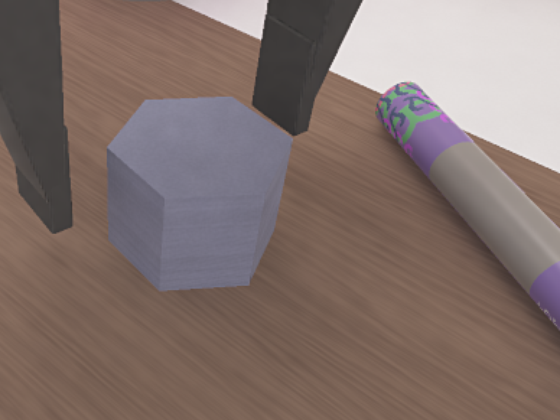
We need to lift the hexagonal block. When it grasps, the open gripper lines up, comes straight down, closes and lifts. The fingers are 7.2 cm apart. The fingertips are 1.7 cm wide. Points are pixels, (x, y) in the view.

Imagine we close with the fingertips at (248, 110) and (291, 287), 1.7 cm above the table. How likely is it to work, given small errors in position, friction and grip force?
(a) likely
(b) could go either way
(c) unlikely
b
